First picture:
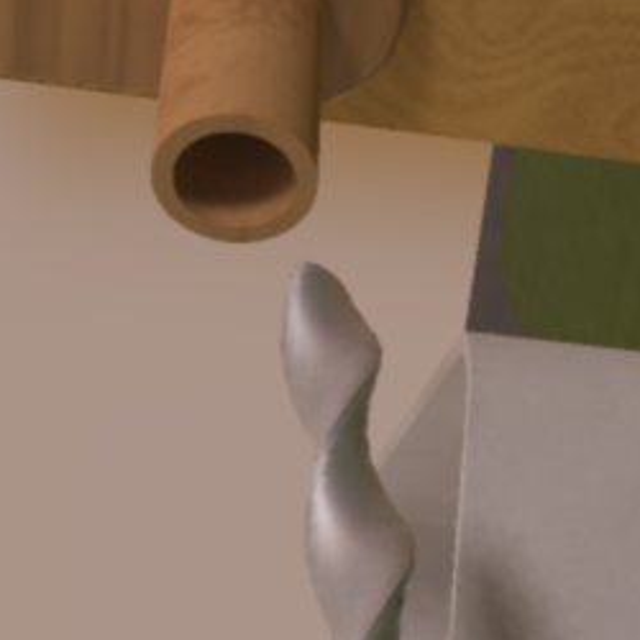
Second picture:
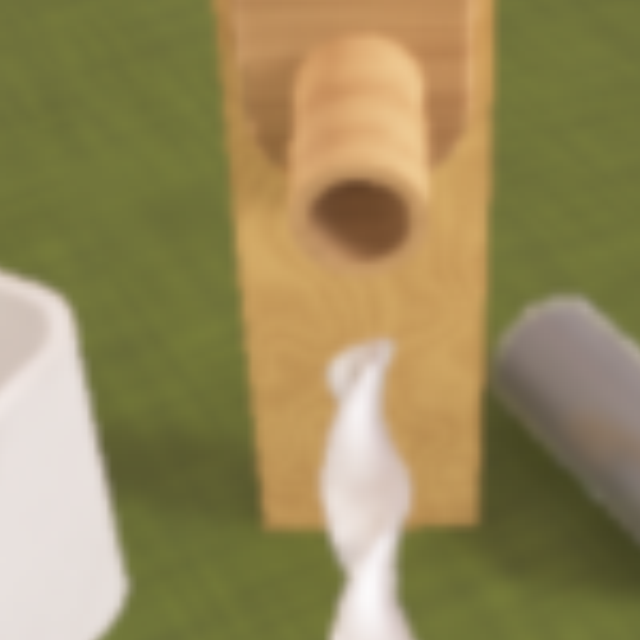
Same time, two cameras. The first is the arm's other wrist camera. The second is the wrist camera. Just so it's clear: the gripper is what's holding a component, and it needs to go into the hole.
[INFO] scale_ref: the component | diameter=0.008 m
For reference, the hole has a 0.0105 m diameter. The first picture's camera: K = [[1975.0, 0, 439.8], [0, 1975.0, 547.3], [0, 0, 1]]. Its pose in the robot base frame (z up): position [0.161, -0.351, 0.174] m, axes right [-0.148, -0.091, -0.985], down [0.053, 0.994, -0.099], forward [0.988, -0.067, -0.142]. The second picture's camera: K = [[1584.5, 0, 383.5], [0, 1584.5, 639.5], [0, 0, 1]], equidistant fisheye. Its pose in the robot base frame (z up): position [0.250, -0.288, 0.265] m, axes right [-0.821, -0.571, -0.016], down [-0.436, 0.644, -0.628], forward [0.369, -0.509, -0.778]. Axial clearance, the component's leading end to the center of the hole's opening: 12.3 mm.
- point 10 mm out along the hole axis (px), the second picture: [359, 282]
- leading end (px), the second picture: [360, 360]
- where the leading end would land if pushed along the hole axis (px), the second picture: [360, 283]

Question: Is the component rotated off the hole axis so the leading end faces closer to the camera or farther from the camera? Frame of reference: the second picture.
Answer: closer
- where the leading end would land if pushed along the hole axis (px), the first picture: [327, 193]
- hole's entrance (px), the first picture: [234, 180]
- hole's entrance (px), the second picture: [359, 221]
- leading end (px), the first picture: [323, 293]
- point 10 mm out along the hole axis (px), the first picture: [228, 261]
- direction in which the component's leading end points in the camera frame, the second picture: [-0.05, -0.85, 0.53]

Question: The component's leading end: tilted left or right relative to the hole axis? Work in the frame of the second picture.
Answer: left

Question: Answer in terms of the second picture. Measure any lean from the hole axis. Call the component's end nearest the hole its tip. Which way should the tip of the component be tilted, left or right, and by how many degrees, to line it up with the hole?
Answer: Right, 2 degrees

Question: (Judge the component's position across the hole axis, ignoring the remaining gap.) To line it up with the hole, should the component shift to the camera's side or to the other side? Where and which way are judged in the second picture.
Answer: the camera's side
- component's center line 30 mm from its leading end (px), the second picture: [374, 618]
